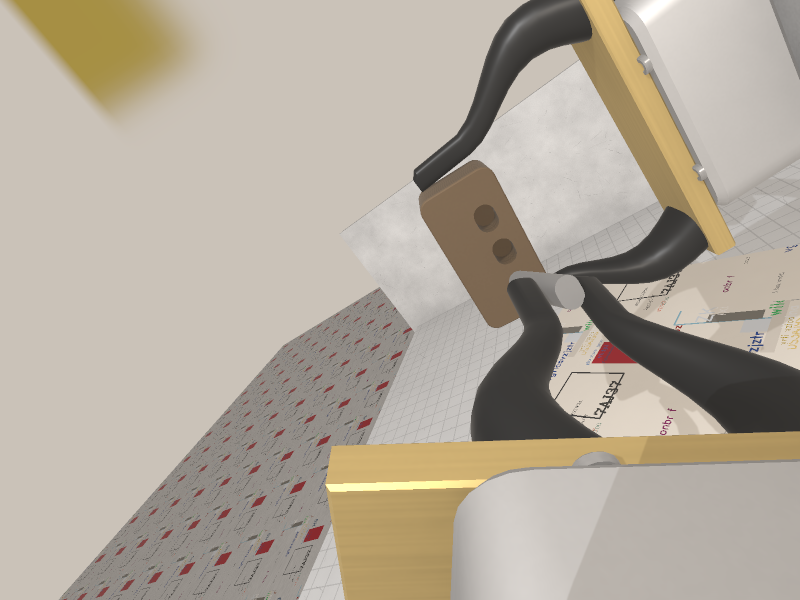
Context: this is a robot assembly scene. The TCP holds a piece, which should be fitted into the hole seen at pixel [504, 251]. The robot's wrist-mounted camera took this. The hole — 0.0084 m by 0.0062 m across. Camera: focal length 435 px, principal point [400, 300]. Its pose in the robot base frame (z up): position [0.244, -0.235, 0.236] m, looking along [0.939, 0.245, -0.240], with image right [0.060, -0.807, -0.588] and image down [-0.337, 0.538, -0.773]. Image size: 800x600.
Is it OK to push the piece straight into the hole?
No. Swing the piece's rear end 8° left and 19° down in the image, pivoting on its tip. Shift the piece 3 mm left and 6 mm up in the image. Then slide it straight in.
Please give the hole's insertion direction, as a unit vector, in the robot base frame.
[0.99, -0.01, 0.10]
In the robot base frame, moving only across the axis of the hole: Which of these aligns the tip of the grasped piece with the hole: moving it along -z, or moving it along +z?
+z
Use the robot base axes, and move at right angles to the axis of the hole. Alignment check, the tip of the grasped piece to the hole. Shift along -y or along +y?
-y
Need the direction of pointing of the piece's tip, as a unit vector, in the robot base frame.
[0.95, 0.29, -0.08]
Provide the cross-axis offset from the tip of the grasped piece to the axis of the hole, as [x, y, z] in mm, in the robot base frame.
[-0.7, -1.2, 6.4]
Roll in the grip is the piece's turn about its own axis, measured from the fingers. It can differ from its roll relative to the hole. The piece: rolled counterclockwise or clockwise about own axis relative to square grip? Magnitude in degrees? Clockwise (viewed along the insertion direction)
31° counterclockwise
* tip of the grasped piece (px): [521, 284]
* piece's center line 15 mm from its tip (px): [545, 288]
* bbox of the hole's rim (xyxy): [492, 238, 516, 264]
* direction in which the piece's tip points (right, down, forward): [-0.13, -0.10, 0.99]
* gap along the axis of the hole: 11 mm
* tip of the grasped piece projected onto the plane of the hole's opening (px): [512, 270]
